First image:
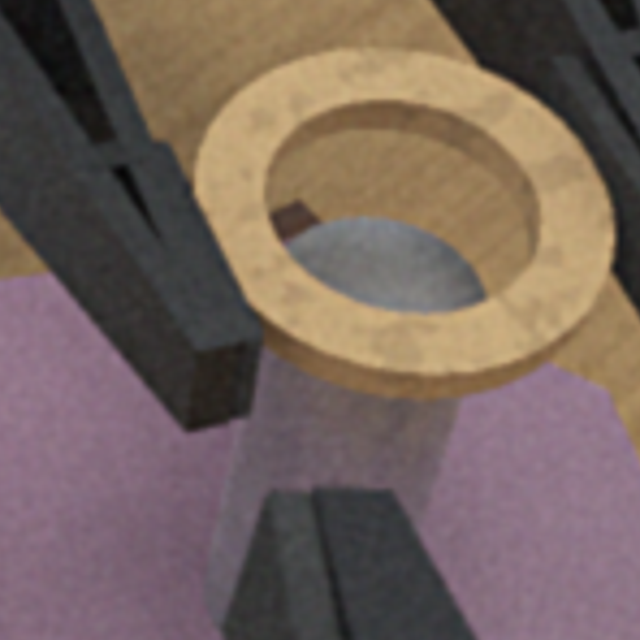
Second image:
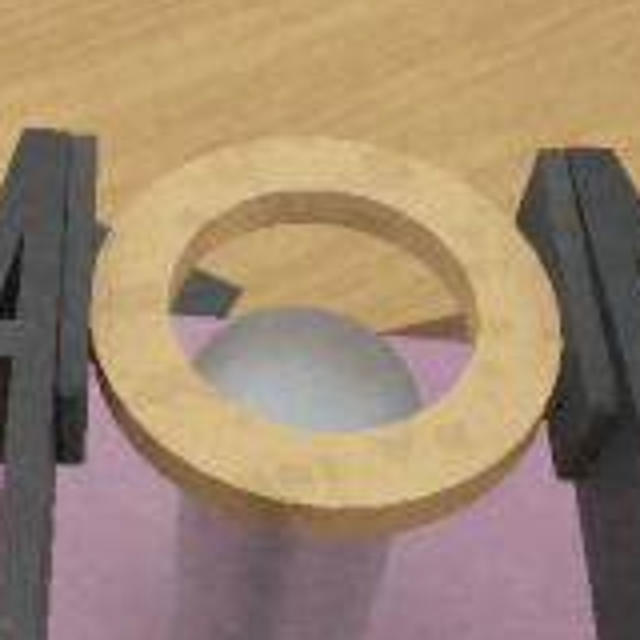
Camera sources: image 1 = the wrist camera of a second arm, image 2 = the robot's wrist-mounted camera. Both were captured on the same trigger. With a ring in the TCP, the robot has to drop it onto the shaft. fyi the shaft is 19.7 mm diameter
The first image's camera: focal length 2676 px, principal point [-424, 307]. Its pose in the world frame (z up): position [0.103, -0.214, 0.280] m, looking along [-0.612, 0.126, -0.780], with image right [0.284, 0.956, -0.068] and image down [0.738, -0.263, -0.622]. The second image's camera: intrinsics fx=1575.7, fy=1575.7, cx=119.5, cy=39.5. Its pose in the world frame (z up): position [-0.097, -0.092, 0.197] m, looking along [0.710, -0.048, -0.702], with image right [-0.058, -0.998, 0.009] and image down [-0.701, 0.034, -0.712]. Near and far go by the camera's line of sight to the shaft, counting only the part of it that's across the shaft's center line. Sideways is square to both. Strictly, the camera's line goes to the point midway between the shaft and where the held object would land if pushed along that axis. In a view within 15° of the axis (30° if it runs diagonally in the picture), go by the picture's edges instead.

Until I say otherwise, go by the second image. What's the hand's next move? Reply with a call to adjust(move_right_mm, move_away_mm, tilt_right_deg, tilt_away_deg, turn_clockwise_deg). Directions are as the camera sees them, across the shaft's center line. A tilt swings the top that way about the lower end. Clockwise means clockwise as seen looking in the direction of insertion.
adjust(-0.3, 0.0, 2, -3, 0)
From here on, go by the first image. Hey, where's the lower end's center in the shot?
[391, 232]
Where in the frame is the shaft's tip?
[377, 298]
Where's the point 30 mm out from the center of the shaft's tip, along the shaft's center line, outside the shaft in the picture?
[437, 73]
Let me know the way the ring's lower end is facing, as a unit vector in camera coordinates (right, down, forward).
[0.04, 0.58, 0.81]
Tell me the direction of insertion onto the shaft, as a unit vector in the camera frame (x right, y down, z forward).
[0.07, 0.62, 0.78]
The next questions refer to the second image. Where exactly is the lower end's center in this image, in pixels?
[318, 336]
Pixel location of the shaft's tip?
[303, 402]
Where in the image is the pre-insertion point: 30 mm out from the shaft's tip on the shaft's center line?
[342, 164]
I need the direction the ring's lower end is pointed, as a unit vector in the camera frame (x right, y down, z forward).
[0.01, 0.75, 0.66]
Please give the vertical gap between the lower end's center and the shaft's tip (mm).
9 mm
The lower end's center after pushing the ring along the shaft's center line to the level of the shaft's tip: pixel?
[307, 402]
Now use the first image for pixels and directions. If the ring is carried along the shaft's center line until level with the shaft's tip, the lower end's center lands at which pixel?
[374, 299]
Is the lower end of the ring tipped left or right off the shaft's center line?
Left
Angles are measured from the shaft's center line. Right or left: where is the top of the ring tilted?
right
